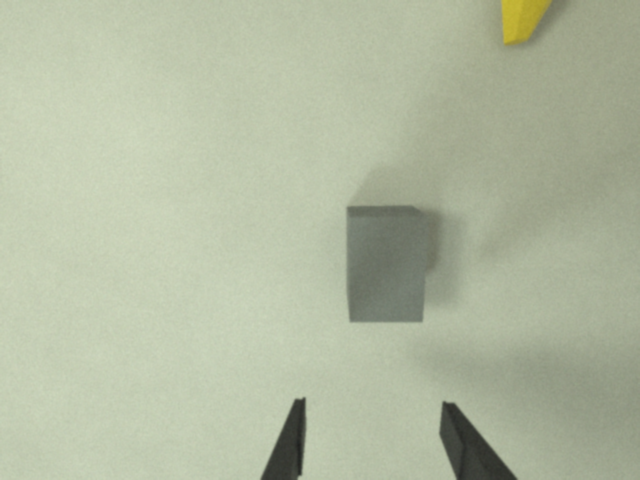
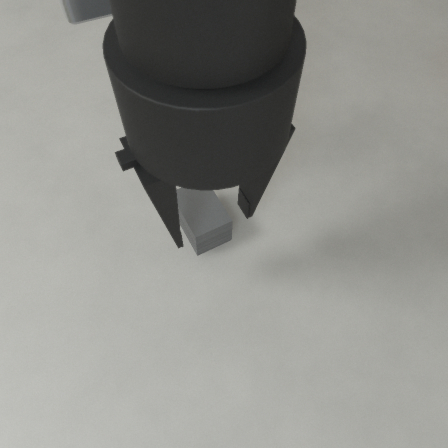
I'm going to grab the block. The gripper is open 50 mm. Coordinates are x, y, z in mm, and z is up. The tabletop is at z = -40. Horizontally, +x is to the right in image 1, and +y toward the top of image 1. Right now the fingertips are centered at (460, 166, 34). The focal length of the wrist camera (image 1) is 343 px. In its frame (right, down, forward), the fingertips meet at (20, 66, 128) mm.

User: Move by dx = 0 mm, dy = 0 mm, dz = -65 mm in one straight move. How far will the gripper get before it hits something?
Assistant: All the way

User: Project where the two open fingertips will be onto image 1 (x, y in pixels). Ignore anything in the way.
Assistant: (314, 329) and (404, 330)
